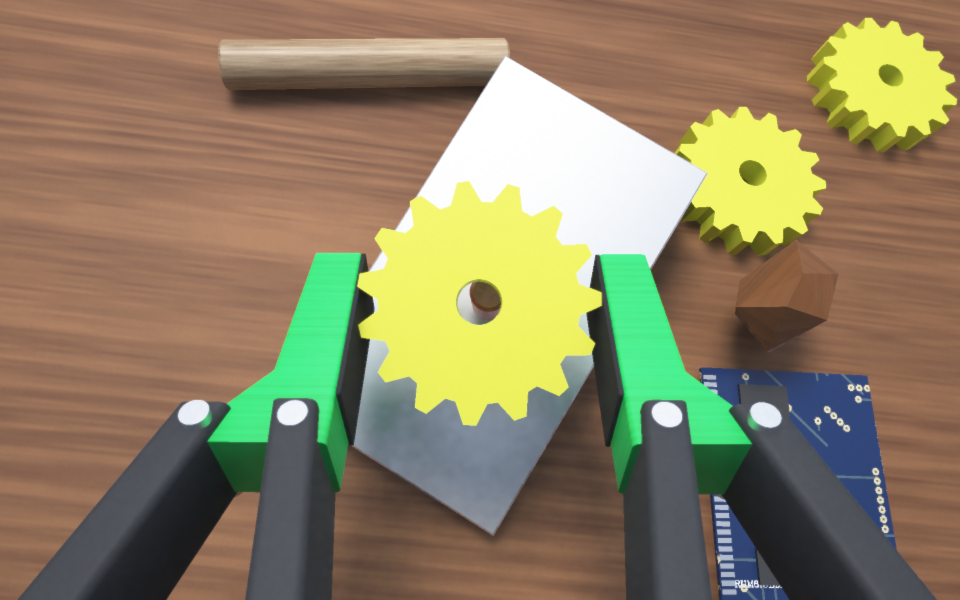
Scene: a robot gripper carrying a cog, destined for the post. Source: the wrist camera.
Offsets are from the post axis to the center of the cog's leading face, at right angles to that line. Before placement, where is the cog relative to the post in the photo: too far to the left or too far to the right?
It's too far to the left.
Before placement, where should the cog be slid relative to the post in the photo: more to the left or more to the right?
It should be slid more to the right.
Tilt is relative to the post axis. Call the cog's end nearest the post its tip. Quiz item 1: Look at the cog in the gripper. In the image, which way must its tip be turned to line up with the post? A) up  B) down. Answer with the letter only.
B
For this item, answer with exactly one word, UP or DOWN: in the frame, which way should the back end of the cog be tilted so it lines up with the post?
UP
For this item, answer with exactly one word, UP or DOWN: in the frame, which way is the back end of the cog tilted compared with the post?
DOWN
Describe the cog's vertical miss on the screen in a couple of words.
Too far down
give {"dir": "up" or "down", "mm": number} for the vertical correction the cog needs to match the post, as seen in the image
{"dir": "up", "mm": 2.8}
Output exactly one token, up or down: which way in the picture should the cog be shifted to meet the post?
up
